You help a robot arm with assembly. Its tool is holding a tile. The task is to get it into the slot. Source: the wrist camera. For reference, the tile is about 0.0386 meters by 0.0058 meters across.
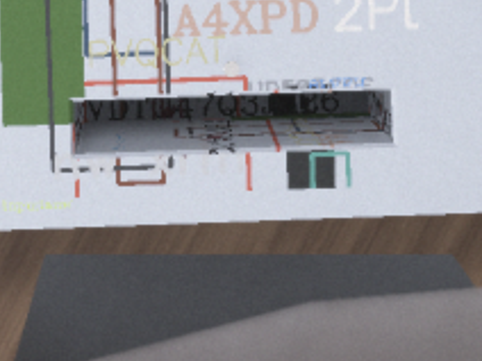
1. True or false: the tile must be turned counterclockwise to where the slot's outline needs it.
True

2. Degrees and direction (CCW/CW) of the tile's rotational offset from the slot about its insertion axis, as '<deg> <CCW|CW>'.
2 CW

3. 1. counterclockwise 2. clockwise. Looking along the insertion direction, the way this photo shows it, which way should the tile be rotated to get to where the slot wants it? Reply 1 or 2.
1

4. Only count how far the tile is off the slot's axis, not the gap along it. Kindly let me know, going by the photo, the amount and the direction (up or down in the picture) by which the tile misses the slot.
Down, 7.7 mm

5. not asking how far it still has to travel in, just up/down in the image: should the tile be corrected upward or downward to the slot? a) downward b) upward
b

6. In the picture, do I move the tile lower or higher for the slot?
Move it higher in the picture.

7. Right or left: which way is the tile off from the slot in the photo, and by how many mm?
Left, 0.7 mm

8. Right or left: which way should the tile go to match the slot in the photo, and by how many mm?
Right, 0.7 mm
